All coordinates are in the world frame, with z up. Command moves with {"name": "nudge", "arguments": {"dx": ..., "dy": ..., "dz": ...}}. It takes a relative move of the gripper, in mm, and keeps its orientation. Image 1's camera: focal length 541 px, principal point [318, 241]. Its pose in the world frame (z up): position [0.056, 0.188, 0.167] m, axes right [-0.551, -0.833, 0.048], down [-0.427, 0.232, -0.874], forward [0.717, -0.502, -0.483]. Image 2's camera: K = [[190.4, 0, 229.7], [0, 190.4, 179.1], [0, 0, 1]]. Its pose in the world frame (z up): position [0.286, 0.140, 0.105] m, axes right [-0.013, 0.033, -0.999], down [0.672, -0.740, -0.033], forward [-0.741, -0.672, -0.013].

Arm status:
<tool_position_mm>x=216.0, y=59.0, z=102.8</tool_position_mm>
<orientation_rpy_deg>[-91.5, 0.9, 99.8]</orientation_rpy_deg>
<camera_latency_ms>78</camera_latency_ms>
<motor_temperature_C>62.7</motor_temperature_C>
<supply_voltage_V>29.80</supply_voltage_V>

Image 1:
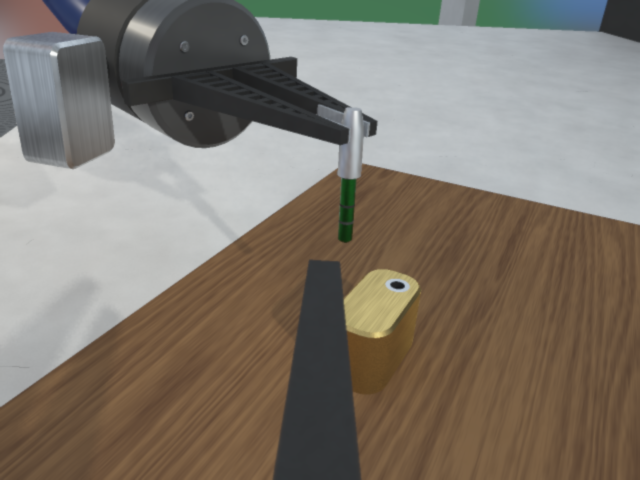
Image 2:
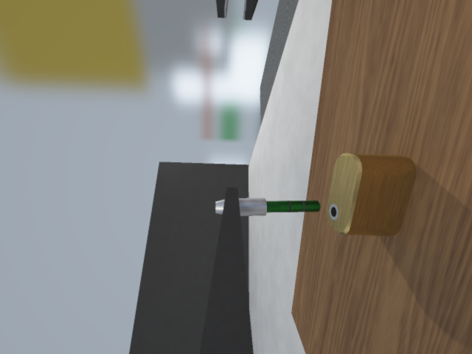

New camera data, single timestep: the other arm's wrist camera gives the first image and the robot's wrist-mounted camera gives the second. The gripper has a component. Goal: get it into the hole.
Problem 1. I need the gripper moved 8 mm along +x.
{"name": "nudge", "arguments": {"dx": 8.0, "dy": 0.0, "dz": 0.0}}
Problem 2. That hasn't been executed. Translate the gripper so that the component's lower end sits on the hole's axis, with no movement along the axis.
{"name": "nudge", "arguments": {"dx": -13.8, "dy": -21.6, "dz": 0.0}}
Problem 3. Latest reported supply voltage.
29.80 V
